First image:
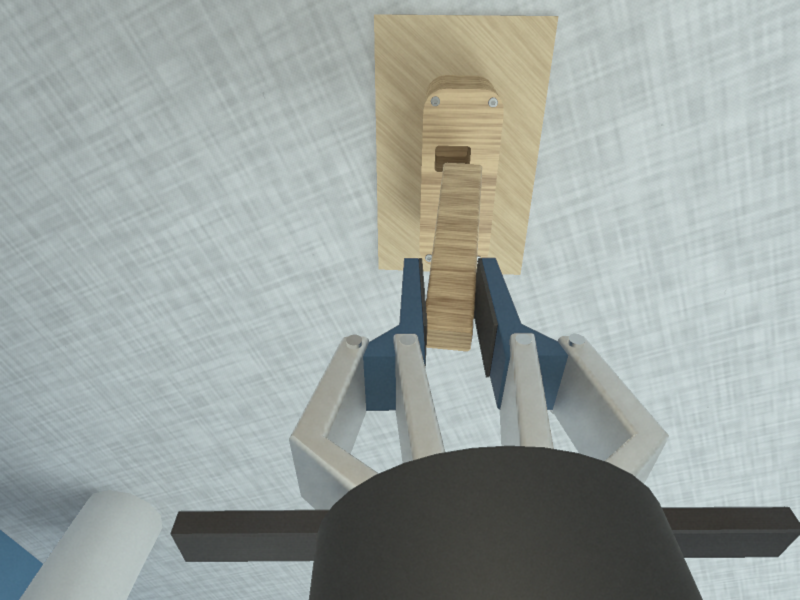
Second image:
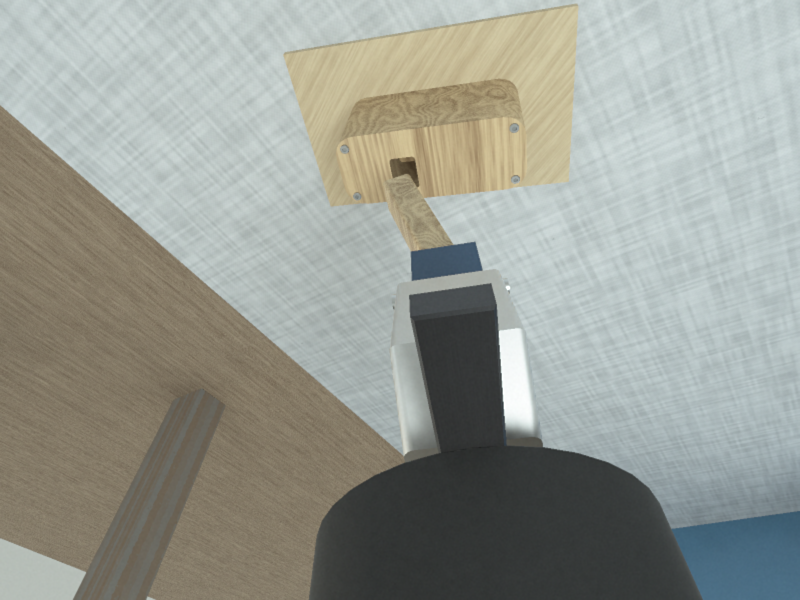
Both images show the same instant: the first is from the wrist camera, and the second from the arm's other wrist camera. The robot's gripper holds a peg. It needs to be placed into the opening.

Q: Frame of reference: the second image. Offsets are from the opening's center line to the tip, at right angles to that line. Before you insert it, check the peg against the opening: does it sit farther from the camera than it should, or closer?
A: Closer
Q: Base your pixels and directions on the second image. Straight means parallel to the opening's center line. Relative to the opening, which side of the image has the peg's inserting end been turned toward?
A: Left
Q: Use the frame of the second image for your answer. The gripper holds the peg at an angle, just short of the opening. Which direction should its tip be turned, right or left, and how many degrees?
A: Right, 22.3 degrees
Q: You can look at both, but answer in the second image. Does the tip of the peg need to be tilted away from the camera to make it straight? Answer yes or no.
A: no
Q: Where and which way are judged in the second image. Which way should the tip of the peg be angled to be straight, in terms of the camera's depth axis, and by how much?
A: Toward the camera, 3.6°
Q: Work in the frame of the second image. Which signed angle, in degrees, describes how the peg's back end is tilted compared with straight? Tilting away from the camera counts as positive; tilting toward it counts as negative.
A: -3.6°
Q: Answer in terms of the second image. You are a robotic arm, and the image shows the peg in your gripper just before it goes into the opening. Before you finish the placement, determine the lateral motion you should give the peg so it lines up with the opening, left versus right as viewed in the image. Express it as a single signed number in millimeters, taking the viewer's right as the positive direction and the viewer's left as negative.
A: +1.1 mm
